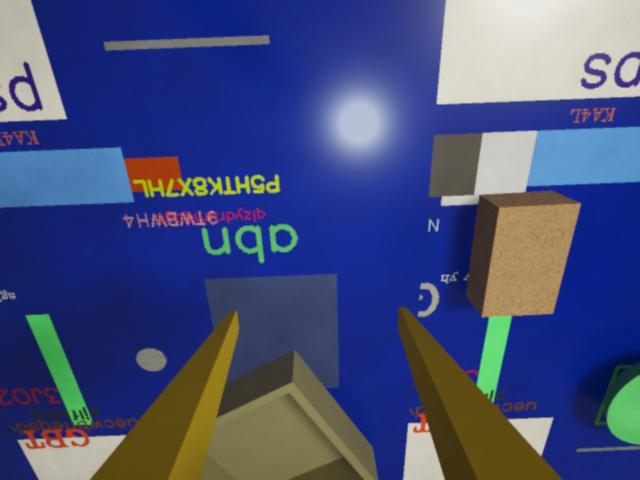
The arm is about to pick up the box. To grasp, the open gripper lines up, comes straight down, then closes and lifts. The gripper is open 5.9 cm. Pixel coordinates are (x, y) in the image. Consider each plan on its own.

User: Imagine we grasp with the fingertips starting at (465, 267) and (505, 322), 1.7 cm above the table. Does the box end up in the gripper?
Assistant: No.

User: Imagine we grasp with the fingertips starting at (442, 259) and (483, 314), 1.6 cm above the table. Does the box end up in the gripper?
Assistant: No.

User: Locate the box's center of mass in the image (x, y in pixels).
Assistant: (516, 254)

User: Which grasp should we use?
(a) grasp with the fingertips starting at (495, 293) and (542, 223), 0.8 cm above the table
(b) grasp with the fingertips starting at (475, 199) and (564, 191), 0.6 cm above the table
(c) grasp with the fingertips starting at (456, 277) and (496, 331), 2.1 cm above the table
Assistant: (b)

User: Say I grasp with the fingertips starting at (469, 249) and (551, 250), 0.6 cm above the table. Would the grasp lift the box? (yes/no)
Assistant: yes

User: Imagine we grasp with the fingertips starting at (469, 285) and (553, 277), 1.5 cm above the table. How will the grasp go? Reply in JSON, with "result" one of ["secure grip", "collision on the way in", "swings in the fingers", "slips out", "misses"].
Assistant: {"result": "secure grip"}

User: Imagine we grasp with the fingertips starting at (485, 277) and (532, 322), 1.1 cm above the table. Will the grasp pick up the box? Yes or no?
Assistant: No

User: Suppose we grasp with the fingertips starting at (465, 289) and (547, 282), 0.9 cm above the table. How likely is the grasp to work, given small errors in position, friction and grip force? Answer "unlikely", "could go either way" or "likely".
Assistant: likely

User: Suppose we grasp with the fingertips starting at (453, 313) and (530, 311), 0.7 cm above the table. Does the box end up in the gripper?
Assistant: No
